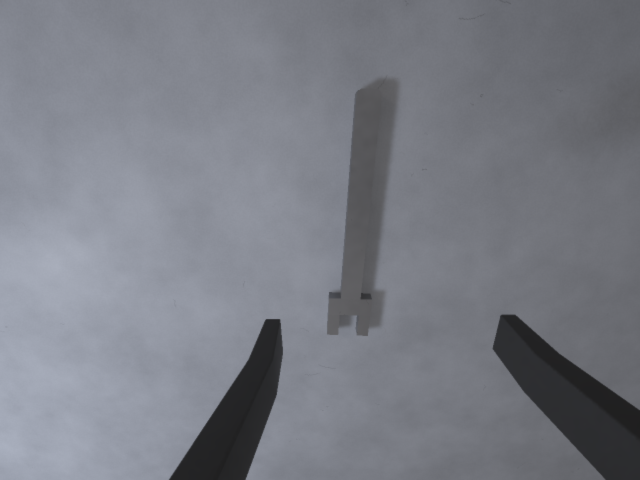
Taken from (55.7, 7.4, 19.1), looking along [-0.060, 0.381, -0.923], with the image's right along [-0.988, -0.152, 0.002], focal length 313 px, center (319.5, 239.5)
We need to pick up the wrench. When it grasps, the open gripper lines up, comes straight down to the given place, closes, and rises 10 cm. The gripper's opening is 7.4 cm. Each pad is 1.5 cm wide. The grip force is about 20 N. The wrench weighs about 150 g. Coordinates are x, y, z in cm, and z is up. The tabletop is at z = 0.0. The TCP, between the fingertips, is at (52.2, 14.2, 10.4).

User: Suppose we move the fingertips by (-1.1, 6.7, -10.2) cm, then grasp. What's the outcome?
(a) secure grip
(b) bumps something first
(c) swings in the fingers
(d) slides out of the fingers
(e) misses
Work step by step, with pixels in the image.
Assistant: Open fingertips: (302, 317) and (404, 315)
Their height above the table: 0.2 cm
Way in: clear.
The fingers overlap it by 0.6 cm from their tips.
Width at the pads: 2.9 cm
Once gripped, the pads press on it head-on.
Weight: about 150 g
Center of mass: (355, 240), 6.0 cm horizontally from the middle of where it's gripped
The pads can hold that.
Answer: a

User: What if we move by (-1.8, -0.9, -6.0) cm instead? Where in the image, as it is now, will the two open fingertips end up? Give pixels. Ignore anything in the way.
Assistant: (331, 248) and (475, 245)

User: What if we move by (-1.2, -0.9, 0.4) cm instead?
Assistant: (320, 326) and (549, 322)

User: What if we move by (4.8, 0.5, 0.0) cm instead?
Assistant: (139, 331) and (355, 327)

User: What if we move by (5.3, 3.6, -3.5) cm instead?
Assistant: (172, 332) and (325, 329)

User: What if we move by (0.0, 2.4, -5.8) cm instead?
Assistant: (288, 300) and (424, 297)

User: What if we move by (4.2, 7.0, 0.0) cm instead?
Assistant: (165, 456) and (340, 453)

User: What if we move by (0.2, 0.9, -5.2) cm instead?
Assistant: (288, 282) and (433, 279)
